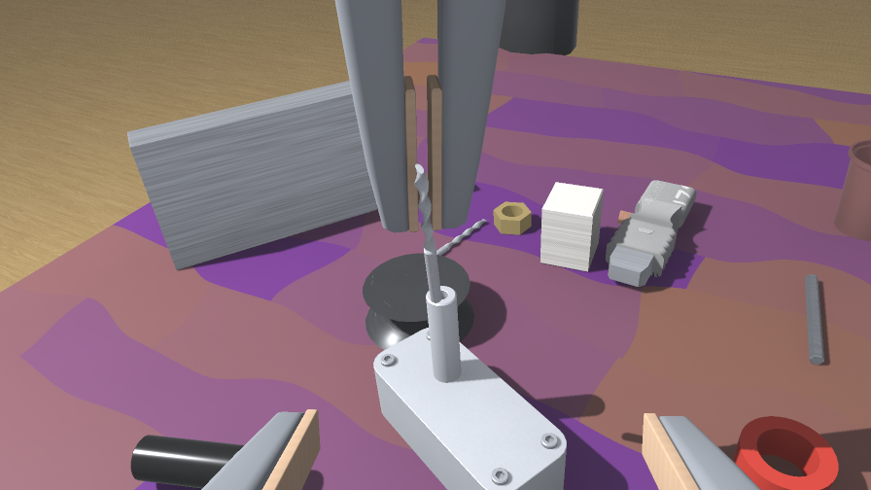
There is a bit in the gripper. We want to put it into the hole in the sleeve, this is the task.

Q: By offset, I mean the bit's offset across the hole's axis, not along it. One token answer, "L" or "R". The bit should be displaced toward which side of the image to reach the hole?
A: R
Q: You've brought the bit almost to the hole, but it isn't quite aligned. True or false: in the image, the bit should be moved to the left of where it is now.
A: False
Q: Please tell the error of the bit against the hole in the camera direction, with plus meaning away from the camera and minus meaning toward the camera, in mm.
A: -13 mm
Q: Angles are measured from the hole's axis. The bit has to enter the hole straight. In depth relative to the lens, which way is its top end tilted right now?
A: Toward the lens
